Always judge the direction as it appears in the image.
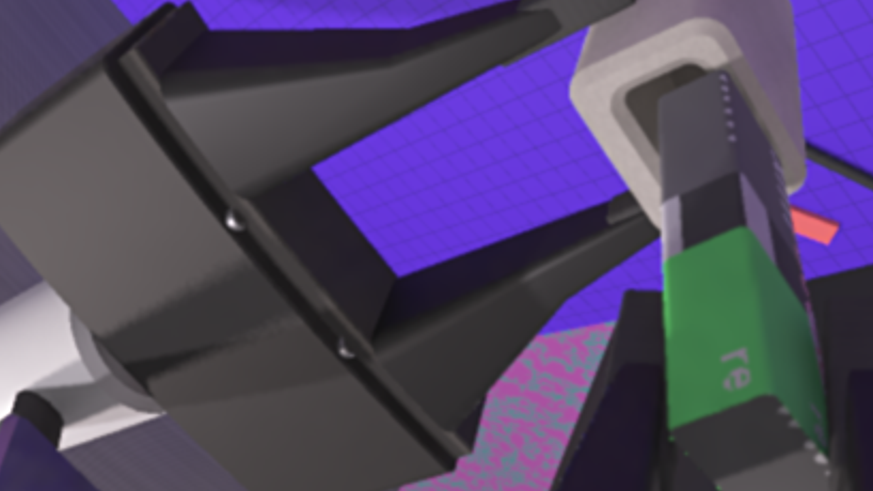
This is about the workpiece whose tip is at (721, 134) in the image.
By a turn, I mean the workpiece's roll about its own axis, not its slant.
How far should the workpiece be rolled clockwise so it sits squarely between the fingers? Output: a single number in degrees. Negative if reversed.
+27
